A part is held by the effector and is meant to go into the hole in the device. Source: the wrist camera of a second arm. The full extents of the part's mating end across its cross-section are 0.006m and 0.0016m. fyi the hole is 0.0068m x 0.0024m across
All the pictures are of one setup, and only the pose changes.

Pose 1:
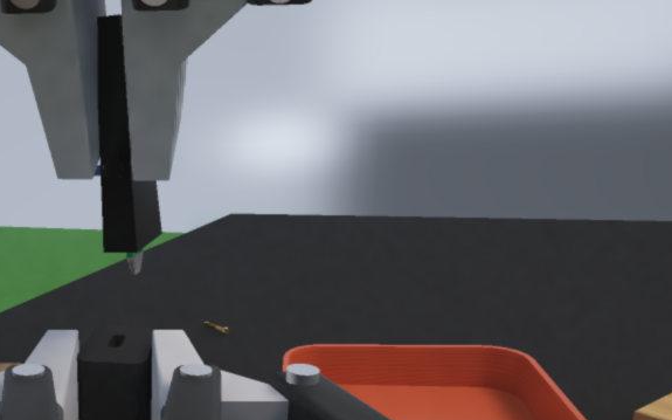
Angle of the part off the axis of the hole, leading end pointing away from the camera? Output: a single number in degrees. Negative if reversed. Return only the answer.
-1
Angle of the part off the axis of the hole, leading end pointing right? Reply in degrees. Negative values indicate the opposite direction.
+4
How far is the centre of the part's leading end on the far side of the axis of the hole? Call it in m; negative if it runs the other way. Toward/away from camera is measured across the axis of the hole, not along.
-0.0011
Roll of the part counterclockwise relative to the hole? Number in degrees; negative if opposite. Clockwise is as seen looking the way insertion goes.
-9
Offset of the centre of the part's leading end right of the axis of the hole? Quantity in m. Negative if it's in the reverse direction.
+0.0037
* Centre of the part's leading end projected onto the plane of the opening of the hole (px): [136, 342]

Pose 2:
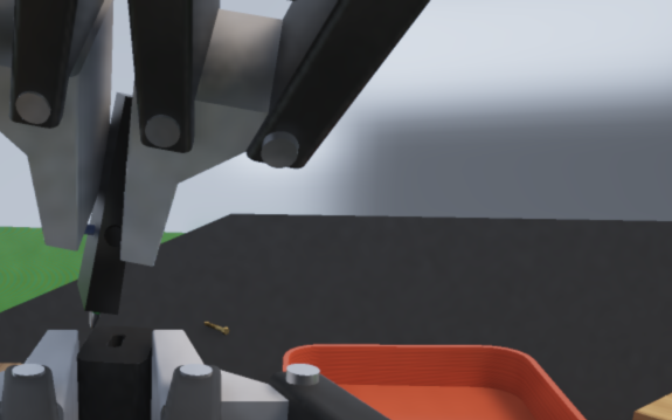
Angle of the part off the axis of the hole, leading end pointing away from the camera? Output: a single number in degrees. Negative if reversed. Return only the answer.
+2
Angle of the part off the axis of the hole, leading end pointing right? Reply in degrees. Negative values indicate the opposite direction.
-11
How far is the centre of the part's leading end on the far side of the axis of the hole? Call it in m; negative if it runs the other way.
+0.0019
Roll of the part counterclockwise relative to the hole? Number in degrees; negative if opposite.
+18
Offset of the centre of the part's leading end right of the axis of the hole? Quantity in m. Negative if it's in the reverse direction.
-0.0045
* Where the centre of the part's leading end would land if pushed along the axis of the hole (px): [92, 337]

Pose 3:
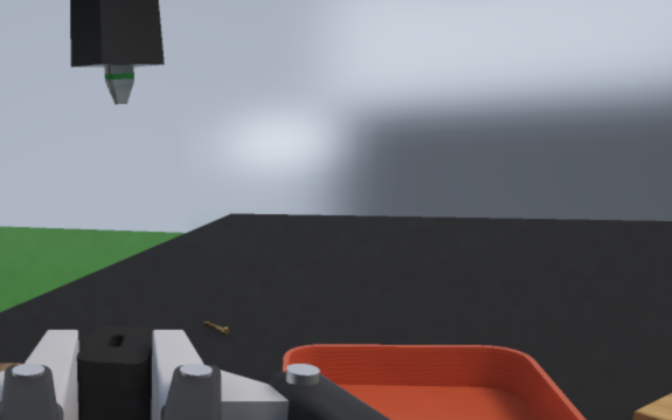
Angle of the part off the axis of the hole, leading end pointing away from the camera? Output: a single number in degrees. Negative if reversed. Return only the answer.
-1
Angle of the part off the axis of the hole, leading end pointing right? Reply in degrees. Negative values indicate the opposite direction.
+3
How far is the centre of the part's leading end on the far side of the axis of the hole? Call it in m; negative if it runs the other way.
-0.0084
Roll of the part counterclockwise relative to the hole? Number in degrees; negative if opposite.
-29
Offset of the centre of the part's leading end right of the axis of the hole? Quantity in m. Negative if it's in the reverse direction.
+0.0012
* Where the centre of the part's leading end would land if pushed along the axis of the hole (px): [122, 356]

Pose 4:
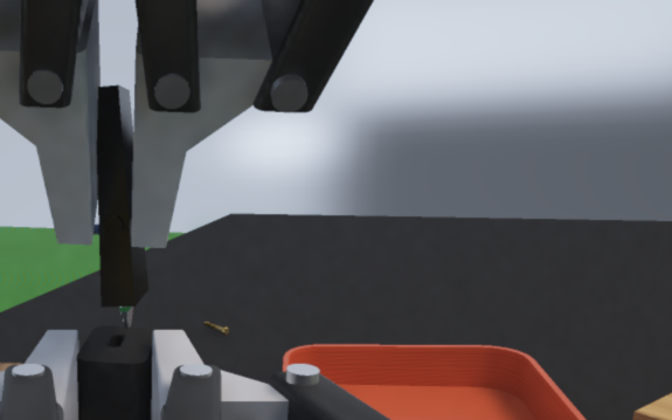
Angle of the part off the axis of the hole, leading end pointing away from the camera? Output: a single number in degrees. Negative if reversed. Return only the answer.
-5
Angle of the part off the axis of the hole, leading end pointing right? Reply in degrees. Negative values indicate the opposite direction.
+3
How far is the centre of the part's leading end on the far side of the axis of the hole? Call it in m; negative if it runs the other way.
-0.0010
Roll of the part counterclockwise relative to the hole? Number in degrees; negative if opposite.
-1
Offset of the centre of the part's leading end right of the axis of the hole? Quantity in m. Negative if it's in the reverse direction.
+0.0022
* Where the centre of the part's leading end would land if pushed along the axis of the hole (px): [128, 342]

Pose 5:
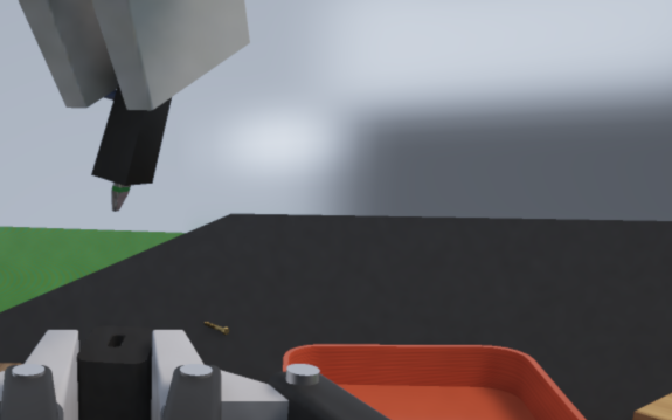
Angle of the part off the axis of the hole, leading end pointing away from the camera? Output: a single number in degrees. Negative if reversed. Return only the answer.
0
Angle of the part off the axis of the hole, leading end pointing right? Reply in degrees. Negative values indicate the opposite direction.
-15
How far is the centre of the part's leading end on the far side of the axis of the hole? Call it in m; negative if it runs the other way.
-0.0014
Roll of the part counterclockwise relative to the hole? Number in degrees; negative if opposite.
-11
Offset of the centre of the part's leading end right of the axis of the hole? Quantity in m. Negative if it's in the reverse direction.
+0.0001
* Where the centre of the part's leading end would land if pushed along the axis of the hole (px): [116, 342]

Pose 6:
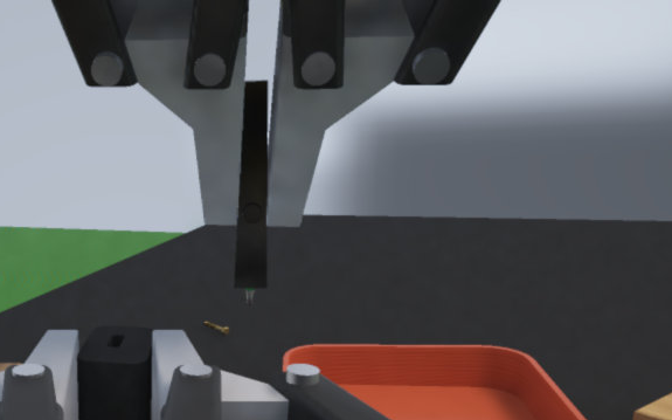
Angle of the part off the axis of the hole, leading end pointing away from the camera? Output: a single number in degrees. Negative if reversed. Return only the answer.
+1
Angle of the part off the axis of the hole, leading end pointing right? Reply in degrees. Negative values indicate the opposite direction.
+2
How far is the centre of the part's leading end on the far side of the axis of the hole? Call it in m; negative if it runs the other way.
+0.0124
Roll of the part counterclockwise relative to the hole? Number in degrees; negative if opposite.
0
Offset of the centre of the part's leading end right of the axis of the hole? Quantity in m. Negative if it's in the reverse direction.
+0.0253
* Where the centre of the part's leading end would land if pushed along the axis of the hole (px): [248, 322]

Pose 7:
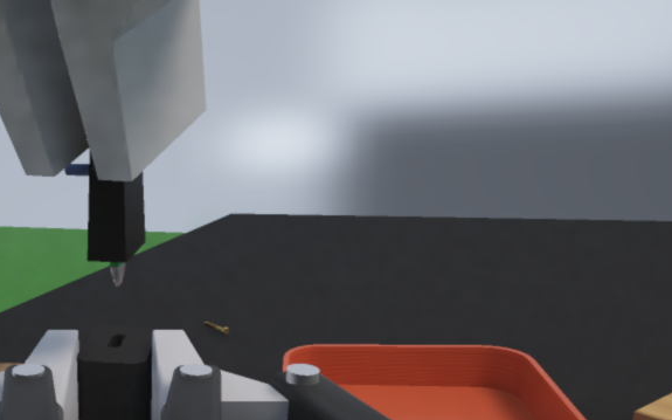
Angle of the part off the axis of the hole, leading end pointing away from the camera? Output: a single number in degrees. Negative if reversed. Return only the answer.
0
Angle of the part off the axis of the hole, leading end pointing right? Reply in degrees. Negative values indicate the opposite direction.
0
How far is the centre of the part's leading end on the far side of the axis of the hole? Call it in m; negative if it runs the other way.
-0.0120
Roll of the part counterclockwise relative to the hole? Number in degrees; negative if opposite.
-4
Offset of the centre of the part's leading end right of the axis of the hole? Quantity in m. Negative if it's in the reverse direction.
+0.0005
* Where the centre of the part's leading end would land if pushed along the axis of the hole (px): [119, 364]

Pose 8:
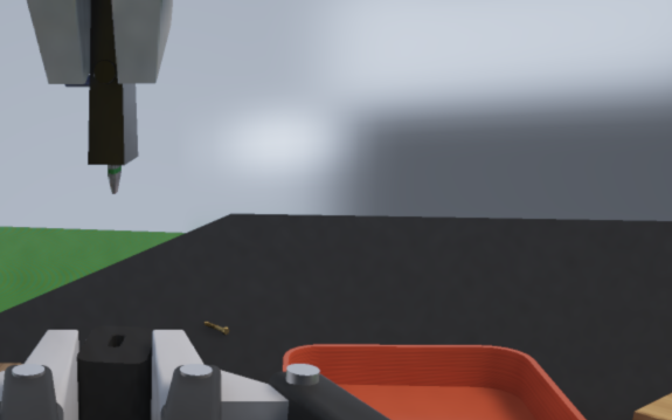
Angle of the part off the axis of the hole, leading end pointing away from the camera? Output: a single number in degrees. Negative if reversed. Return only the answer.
0
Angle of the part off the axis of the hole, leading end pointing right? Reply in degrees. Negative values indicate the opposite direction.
0
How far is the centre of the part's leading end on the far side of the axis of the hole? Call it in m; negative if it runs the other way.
0.0000
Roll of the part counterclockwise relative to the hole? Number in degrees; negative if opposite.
0
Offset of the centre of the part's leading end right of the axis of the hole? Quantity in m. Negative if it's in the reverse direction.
0.0000
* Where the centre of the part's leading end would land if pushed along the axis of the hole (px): [116, 340]
